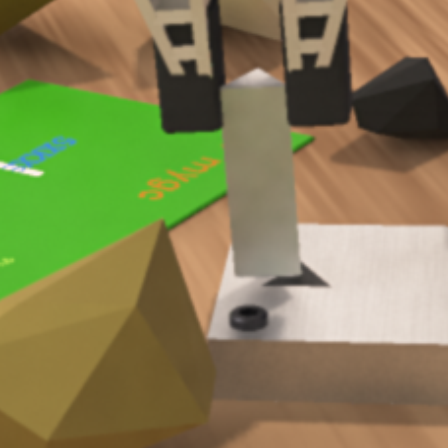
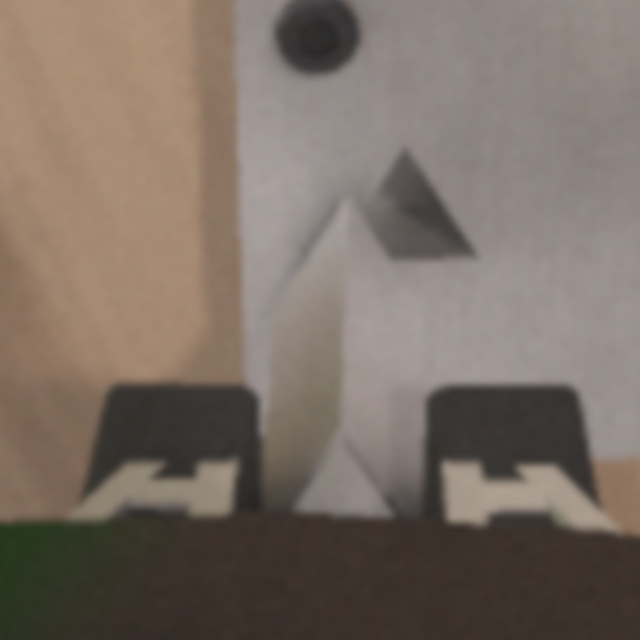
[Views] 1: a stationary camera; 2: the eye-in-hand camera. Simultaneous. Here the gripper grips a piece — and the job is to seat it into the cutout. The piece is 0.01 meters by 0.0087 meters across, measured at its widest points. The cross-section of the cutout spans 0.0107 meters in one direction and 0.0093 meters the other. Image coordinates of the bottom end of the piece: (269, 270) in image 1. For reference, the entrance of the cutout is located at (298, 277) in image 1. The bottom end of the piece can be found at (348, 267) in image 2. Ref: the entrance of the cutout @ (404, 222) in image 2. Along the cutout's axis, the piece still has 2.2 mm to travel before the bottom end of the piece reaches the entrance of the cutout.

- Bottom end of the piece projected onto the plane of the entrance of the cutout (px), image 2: (346, 252)
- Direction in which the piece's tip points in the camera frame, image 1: [0.10, 0.89, 0.46]
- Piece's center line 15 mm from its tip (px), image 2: (345, 379)
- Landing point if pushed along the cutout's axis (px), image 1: (270, 283)
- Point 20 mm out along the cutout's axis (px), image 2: (429, 377)
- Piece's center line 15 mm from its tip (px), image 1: (262, 175)
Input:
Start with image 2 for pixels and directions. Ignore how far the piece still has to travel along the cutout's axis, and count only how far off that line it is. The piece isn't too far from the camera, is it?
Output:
Yes, it is.
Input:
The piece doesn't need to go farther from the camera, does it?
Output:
No, it doesn't.
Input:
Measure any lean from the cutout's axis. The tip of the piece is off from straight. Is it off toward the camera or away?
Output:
away
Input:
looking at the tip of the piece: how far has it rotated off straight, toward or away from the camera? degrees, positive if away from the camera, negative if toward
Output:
+1.9°
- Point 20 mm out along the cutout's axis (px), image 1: (297, 153)
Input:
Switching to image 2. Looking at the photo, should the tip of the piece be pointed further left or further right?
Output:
It should be pointed further left.
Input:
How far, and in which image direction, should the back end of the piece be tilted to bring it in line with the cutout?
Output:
3.4° to the right
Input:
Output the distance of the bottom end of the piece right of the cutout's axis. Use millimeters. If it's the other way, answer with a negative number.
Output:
-4.3
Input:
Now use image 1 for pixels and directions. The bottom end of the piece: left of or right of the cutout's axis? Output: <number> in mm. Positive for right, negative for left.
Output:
-4.3
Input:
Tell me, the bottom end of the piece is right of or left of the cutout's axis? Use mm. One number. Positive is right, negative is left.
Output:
-4.3
